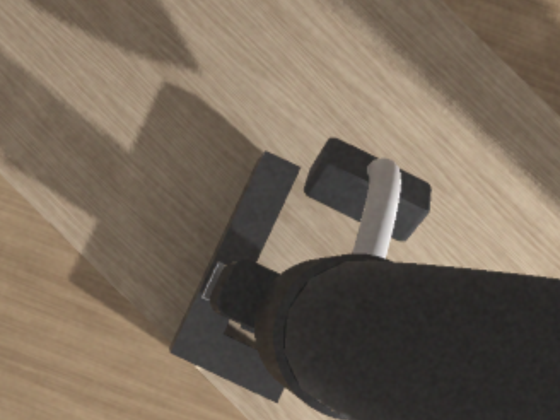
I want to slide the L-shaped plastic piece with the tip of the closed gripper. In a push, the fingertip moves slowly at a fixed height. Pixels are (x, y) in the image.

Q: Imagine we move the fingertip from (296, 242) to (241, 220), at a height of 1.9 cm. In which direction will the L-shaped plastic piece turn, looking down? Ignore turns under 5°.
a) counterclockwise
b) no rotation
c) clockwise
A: a
